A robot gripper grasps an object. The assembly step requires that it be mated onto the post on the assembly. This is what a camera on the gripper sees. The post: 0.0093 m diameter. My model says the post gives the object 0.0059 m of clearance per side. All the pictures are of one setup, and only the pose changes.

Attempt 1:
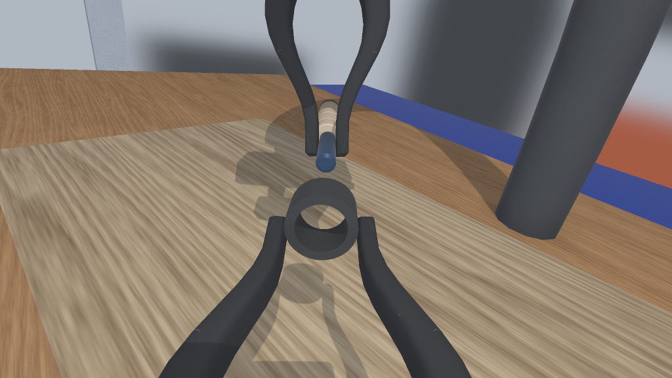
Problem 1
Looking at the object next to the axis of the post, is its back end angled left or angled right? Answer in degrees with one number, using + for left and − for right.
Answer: 1
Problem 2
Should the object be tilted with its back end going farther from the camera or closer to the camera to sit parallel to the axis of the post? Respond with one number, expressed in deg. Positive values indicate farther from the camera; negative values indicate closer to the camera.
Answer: 0
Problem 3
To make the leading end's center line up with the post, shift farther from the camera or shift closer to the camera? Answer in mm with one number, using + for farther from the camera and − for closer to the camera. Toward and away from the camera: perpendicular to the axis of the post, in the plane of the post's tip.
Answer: -17
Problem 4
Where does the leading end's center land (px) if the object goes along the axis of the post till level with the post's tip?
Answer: (324,198)
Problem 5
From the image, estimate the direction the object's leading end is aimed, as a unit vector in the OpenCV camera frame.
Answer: [0.02, -0.39, 0.92]

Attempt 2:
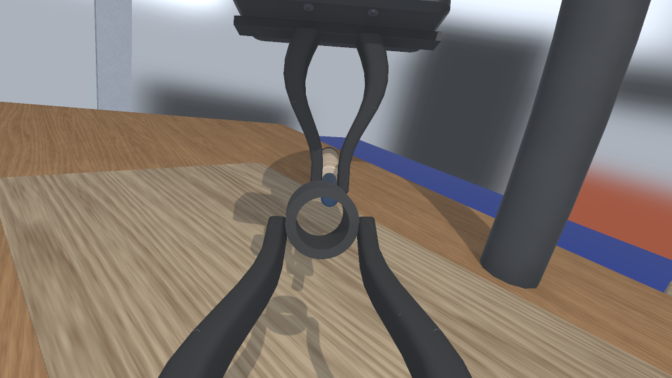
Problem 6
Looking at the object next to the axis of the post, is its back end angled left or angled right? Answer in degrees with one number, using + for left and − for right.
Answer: -5
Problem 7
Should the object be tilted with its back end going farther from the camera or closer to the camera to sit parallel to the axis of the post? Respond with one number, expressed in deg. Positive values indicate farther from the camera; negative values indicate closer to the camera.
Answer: 5
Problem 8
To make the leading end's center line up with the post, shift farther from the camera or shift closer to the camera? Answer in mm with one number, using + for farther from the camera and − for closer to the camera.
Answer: 0
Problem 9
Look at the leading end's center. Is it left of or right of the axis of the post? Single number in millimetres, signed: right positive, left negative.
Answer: -5
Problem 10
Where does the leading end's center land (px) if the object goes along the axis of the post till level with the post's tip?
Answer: (320,198)
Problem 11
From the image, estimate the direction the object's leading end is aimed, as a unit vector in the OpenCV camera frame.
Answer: [-0.12, -0.17, 0.98]

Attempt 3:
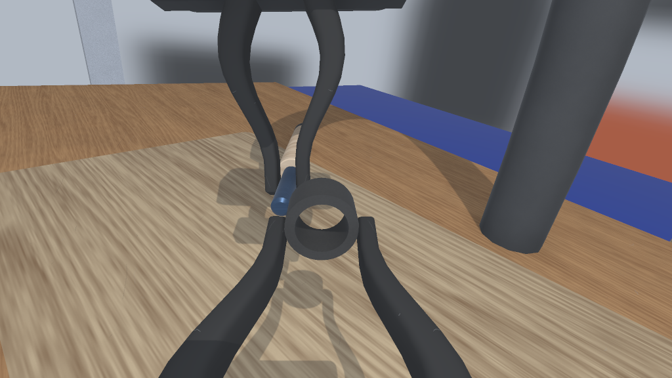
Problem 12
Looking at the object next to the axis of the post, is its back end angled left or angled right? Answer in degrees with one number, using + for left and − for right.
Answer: -2
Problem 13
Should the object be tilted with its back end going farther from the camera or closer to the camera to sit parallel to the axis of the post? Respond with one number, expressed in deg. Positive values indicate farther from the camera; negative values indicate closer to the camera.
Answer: 0
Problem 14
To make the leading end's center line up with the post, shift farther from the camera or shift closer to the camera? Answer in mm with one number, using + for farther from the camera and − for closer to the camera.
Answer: 4
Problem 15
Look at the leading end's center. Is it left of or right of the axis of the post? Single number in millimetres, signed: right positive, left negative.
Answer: 18
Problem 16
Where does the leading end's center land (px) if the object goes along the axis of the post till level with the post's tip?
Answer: (321,206)
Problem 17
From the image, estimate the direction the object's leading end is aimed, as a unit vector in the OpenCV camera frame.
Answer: [-0.04, -0.39, 0.92]

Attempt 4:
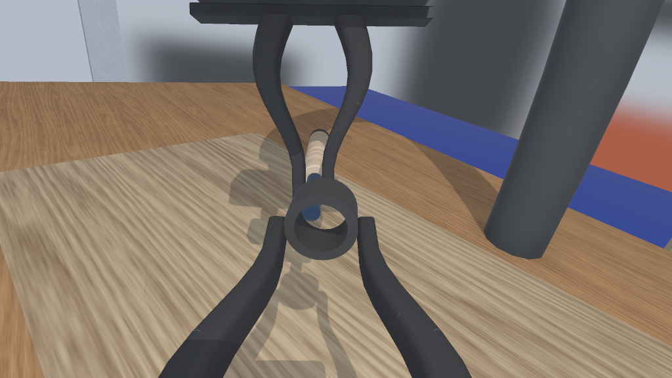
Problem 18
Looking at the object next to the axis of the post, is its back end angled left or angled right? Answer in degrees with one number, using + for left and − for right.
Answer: 4
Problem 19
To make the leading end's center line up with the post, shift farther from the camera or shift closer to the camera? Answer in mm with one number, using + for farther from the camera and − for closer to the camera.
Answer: 8
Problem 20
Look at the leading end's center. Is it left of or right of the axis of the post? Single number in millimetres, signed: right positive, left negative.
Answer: 6
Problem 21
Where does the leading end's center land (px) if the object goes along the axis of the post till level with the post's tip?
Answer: (324,200)
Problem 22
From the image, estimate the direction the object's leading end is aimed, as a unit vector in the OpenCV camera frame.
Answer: [0.05, -0.39, 0.92]

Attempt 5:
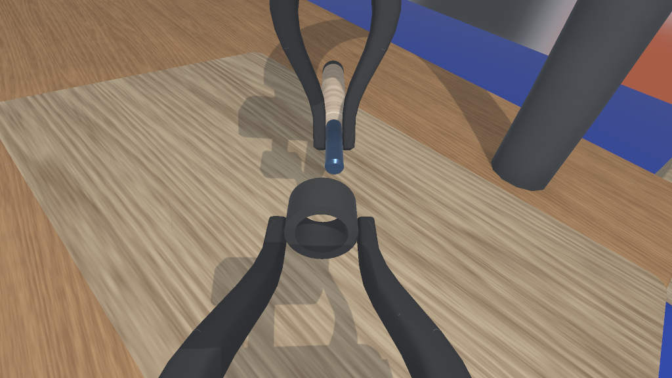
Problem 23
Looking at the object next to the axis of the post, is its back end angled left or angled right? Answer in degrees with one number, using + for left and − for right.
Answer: 0
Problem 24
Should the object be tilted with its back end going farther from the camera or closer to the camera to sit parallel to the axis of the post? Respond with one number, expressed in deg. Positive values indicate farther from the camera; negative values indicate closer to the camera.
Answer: 0
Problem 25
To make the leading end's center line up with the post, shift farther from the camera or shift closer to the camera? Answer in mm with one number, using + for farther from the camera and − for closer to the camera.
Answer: -3
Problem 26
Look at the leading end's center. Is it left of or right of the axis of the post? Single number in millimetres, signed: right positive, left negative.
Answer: -5
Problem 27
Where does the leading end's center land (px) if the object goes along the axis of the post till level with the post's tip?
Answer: (323,173)
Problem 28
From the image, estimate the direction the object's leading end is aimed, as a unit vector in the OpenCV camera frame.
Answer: [-0.01, -0.61, 0.79]

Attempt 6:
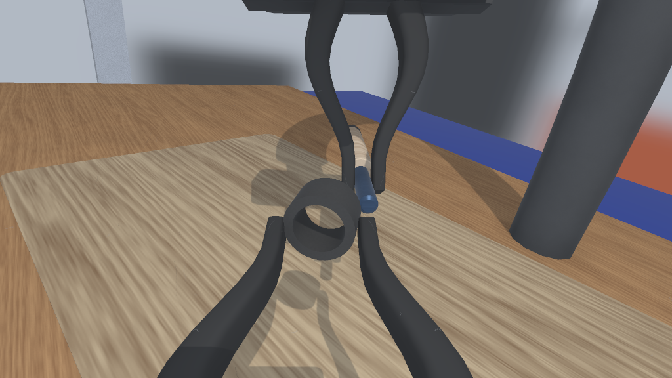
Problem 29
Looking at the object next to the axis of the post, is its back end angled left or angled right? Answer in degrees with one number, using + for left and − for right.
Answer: 12
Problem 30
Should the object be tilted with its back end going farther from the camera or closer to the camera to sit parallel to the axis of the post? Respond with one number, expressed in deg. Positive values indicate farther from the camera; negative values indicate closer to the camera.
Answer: -1
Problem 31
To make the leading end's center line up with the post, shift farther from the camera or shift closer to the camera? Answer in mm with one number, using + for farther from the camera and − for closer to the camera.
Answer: 3
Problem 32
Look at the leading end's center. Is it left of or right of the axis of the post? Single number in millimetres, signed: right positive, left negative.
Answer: -18
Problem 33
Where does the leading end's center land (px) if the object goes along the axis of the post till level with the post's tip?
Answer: (328,204)
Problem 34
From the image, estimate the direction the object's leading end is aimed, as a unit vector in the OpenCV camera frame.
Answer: [0.19, -0.40, 0.89]

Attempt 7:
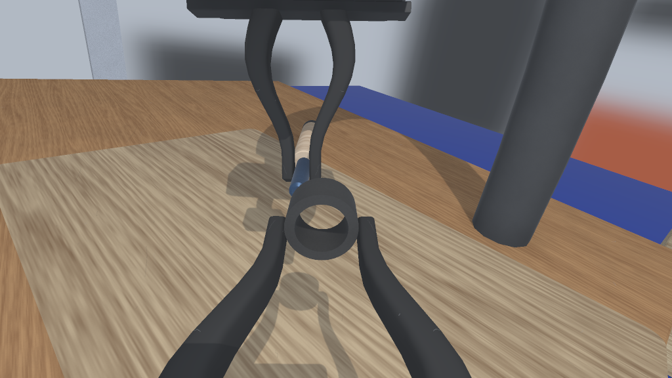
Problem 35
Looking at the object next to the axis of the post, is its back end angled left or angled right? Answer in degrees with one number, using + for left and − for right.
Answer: 0
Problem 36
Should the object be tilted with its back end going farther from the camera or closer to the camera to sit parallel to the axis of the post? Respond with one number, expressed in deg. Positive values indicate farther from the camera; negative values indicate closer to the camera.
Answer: 0
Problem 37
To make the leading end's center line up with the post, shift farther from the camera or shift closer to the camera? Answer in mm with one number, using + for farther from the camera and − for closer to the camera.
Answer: 5
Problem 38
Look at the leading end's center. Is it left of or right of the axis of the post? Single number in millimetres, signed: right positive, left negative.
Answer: 13
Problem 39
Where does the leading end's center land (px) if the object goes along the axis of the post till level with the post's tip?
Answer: (323,185)
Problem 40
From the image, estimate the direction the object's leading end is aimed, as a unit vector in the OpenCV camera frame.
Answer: [-0.01, -0.39, 0.92]
